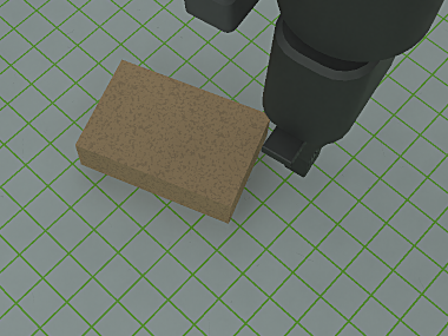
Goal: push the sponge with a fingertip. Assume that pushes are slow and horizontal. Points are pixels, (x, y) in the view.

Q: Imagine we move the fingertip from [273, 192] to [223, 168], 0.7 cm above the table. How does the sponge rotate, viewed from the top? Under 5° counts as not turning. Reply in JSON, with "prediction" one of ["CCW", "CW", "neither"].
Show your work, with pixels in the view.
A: In the view, it goes mostly left.
The center of mass is at [174, 140]. Projected to the push's height, it's at [174, 145].
The push's line passes through the center of mass.
Pushing left, through the center of mass, slides it with almost no turn.
Answer: {"prediction": "neither"}
